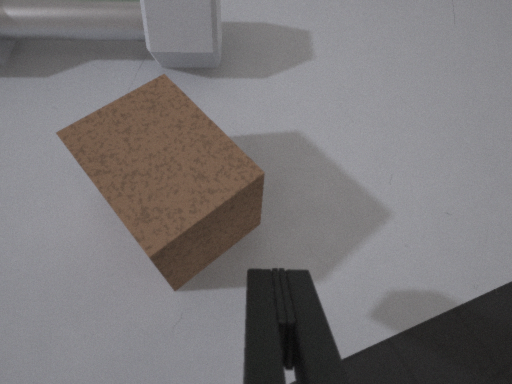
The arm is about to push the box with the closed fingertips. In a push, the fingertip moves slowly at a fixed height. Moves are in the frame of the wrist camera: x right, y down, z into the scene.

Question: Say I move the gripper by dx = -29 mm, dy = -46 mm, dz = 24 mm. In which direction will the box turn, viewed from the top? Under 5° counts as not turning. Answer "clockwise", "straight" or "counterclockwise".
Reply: counterclockwise

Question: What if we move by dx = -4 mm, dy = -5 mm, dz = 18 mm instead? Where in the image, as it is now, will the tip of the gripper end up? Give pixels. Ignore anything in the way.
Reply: (263, 264)

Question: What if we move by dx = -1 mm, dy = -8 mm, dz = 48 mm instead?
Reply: (268, 245)

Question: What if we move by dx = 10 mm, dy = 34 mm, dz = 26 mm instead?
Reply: (297, 348)

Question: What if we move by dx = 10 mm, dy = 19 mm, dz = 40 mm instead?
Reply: (293, 304)

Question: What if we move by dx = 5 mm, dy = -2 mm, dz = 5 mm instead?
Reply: (290, 278)

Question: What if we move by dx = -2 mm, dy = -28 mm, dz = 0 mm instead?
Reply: (272, 210)

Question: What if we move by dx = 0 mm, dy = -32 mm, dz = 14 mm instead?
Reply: (275, 199)

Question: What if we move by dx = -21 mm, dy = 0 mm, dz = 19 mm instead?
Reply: (225, 275)
